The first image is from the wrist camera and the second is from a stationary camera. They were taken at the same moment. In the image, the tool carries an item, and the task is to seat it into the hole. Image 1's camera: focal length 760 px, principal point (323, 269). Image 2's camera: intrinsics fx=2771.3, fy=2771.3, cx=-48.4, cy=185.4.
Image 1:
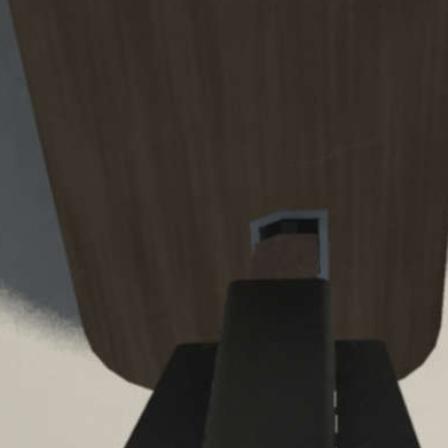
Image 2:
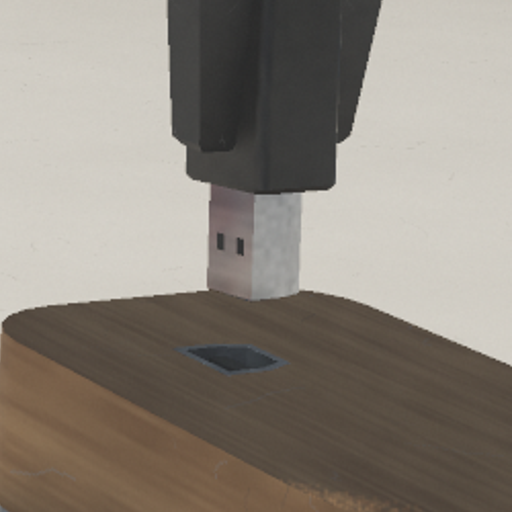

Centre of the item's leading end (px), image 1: (287, 261)
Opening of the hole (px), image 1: (289, 246)
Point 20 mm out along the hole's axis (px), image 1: (282, 341)
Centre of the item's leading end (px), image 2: (255, 293)
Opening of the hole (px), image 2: (234, 357)
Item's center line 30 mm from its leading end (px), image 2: (265, 17)
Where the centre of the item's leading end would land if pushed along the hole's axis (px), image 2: (249, 365)
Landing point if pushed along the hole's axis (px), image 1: (289, 227)
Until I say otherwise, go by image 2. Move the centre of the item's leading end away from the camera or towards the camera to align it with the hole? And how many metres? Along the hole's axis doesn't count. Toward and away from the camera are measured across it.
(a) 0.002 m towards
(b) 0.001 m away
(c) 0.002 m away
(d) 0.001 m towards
c
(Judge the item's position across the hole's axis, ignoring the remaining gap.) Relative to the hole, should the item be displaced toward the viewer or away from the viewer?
Away from the viewer
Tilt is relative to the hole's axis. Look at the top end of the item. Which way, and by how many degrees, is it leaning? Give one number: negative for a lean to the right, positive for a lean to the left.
+3°
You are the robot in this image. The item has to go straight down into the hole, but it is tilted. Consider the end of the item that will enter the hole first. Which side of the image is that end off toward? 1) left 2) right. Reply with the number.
2
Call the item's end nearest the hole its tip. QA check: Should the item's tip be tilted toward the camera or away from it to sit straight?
The tip should be tilted 4° away from the camera.
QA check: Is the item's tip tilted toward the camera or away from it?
The tip is tilted 4° toward the camera.
